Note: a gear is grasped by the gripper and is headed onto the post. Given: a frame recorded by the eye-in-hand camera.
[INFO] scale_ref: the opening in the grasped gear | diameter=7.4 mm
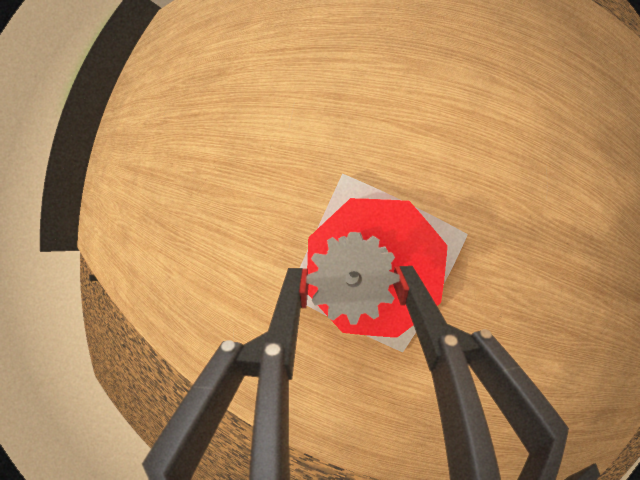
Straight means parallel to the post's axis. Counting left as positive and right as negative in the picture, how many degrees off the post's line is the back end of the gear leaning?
-12.1°
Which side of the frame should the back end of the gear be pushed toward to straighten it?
Left
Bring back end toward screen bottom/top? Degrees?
Toward screen bottom, 5.8°
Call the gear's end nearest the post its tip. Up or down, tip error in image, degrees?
Down 5.8°
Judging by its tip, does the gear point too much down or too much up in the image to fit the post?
down
